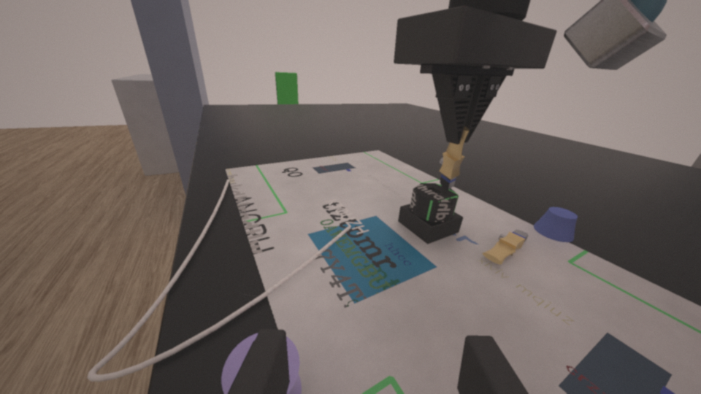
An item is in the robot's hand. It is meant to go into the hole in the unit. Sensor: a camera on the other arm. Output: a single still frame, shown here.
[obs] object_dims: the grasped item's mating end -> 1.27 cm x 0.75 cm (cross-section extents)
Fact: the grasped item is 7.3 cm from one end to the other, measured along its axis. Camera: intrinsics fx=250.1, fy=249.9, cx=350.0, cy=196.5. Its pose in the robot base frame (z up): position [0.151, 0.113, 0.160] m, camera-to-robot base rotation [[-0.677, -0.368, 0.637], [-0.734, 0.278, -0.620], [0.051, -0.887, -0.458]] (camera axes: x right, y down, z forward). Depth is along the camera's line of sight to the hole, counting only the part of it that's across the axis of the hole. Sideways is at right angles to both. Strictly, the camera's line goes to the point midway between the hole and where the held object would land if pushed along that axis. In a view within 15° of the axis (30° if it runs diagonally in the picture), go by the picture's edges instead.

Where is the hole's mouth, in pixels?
(434, 189)
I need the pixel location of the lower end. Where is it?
(445, 188)
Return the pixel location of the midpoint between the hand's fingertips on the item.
(457, 142)
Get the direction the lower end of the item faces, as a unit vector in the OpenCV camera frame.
[0.09, 0.71, 0.70]
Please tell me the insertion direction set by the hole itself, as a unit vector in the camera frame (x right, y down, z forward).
[-0.05, 0.89, 0.46]
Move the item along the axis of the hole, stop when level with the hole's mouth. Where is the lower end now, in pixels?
(445, 190)
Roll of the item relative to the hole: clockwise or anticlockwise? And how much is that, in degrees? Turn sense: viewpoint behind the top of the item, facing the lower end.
Hard to tell from this view: probably between 13° clockwise and 25° anticlockwise. A closer look or another angle would help.
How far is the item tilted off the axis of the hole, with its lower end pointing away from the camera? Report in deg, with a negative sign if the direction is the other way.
+19
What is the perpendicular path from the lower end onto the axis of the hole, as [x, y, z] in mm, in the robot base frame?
[8.0, 7.3, 0.0]
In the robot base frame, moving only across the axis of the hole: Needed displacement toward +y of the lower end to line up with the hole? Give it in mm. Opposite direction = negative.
+7.3
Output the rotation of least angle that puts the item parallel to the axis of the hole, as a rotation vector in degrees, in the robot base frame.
[18, 7, 0]
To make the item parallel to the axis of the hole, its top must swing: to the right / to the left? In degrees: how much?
1° right
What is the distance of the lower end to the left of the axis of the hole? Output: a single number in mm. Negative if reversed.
-10.3
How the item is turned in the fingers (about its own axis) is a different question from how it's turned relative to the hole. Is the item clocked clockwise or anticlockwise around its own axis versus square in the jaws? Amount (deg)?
Unclear from this view: somewhere between 31° clockwise and 7° anticlockwise. A closer look or another angle would help.
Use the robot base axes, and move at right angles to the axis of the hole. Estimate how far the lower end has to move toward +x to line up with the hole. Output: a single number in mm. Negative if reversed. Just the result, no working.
+8.0
